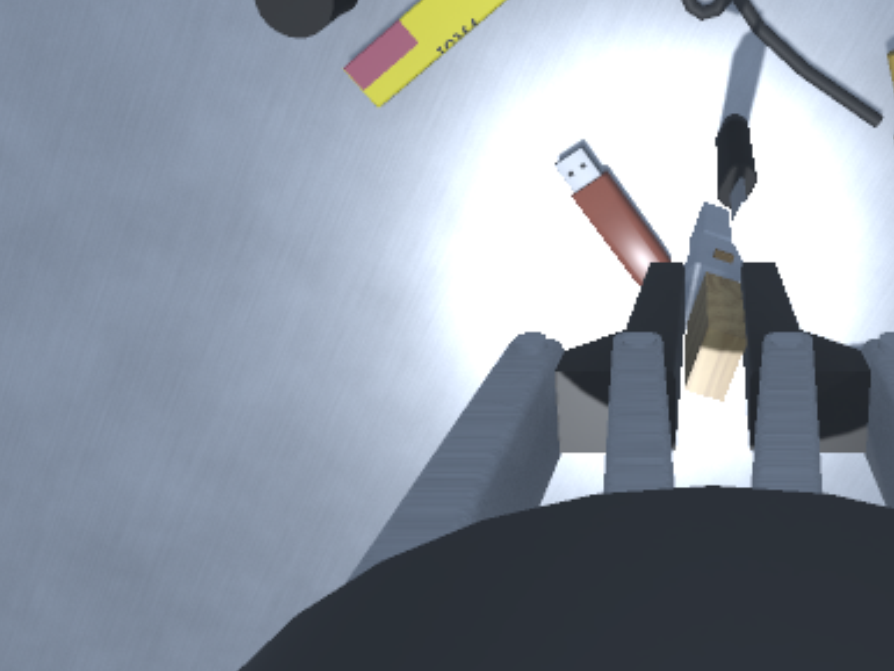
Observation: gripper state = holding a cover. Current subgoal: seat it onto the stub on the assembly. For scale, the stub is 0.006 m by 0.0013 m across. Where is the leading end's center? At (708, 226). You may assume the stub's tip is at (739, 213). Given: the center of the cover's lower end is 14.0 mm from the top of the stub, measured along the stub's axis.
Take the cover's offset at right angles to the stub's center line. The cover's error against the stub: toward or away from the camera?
Toward
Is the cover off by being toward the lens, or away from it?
Toward the lens, 1.6 mm.
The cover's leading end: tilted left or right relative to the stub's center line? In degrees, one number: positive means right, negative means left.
-1
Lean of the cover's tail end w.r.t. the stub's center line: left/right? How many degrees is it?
right, 1°
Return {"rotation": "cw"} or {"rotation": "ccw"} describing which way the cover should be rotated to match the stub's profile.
{"rotation": "cw"}
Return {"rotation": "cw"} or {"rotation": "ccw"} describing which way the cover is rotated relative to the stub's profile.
{"rotation": "ccw"}
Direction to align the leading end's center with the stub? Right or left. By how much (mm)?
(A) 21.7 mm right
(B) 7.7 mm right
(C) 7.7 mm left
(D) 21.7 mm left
B
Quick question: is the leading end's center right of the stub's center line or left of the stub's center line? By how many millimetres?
left, 7.7 mm
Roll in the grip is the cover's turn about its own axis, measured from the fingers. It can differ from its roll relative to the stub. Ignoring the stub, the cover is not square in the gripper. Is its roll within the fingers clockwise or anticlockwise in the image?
Clockwise
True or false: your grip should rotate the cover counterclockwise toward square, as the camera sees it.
True
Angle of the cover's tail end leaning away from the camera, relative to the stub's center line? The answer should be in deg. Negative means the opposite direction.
-2
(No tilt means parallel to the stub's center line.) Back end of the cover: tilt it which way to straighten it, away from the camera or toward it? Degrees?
Away from the camera, 2°
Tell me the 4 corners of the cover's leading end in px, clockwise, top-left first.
(703, 200), (729, 209), (713, 251), (687, 243)
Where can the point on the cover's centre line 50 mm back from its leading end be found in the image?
(712, 301)
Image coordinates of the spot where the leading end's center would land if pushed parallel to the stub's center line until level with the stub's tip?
(708, 208)
